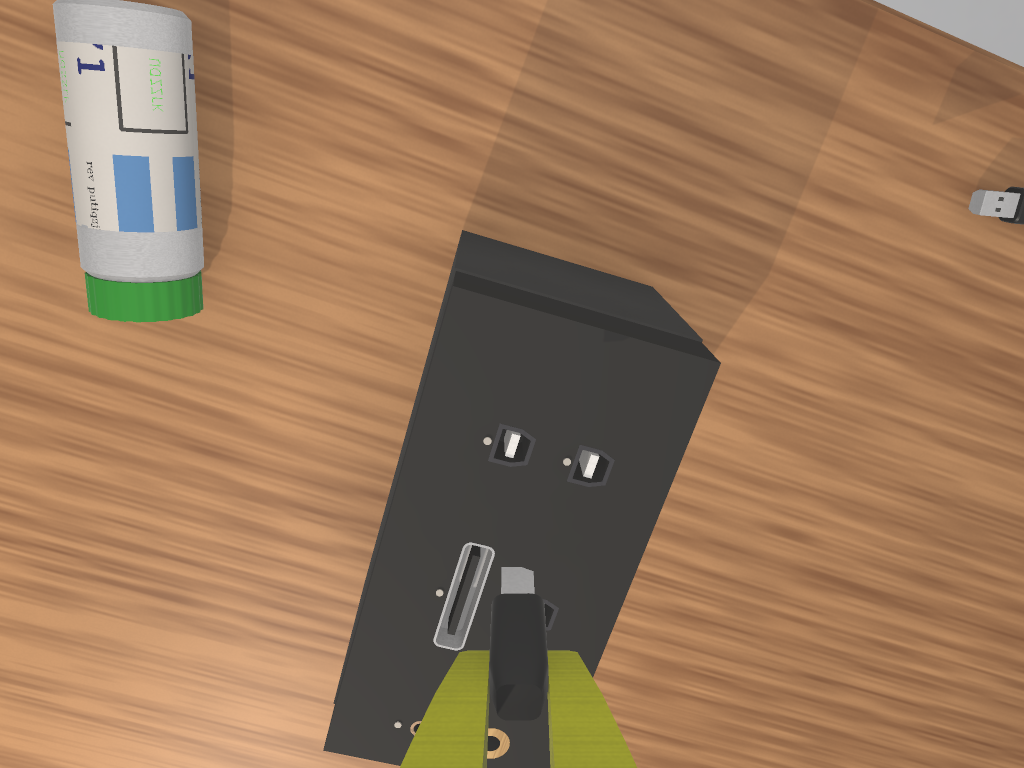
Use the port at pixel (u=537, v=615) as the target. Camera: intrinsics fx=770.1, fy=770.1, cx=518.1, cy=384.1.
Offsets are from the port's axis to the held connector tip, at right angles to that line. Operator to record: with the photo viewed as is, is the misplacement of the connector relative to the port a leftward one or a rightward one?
Leftward
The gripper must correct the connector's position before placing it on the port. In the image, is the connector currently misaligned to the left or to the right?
To the left
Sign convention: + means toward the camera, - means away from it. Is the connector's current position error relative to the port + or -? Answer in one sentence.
The error is +.
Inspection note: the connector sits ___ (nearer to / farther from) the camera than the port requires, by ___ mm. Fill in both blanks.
Nearer to, 28.4 mm
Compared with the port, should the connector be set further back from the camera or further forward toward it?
Further back
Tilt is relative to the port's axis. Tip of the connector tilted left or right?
Right
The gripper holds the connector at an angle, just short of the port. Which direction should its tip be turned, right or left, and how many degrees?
Left, 2.0 degrees
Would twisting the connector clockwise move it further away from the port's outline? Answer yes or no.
No
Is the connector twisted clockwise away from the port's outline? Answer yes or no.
No
